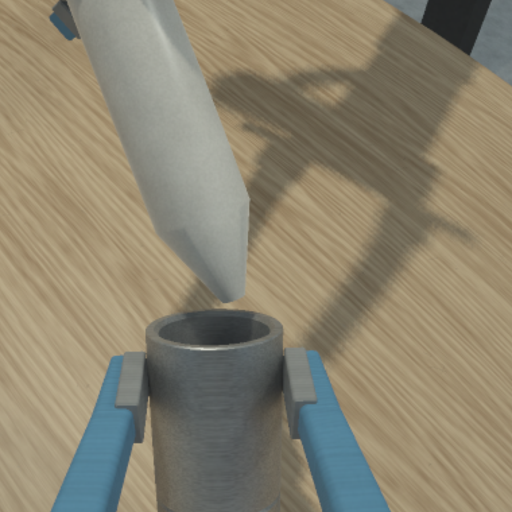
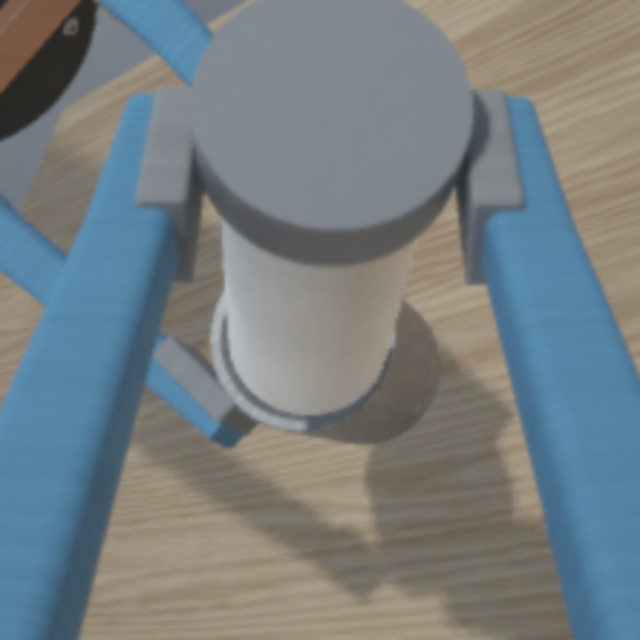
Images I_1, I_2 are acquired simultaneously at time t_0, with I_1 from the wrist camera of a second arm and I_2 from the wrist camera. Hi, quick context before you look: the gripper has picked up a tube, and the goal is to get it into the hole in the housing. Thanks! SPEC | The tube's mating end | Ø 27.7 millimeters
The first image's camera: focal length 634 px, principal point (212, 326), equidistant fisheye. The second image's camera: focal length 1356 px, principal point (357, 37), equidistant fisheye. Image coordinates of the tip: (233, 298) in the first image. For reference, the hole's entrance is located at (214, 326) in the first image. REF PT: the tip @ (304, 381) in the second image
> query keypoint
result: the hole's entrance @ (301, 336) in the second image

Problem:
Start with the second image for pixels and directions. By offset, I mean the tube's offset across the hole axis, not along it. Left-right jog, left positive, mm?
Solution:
2 mm
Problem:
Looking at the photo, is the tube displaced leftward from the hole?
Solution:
No
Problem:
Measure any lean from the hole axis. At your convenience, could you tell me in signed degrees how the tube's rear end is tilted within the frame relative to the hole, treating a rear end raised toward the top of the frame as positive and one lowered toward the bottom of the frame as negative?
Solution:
+12.3°
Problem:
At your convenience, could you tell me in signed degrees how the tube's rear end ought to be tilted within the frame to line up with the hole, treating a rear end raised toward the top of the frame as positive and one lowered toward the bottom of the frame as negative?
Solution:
-12.3°
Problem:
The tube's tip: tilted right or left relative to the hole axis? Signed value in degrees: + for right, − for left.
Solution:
-14.6
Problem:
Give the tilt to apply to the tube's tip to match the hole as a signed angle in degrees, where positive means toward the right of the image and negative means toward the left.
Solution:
+14.6°
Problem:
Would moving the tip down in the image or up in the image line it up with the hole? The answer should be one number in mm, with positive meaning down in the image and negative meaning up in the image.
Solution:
-9
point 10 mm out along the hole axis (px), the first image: (213, 290)
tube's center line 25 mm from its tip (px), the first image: (202, 215)
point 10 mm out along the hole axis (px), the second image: (288, 330)
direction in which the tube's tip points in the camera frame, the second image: [-0.07, 0.53, 0.85]
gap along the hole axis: 6 mm
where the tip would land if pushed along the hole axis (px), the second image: (311, 383)
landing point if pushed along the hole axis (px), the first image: (234, 318)
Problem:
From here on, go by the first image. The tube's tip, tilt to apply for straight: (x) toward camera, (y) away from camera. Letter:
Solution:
y
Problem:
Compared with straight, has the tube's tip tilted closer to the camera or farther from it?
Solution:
Closer to the camera.
